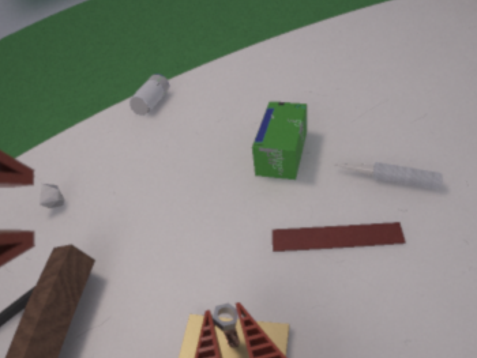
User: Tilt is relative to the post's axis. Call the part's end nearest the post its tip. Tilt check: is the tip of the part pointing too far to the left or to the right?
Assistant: left

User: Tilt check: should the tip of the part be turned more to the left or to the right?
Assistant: right
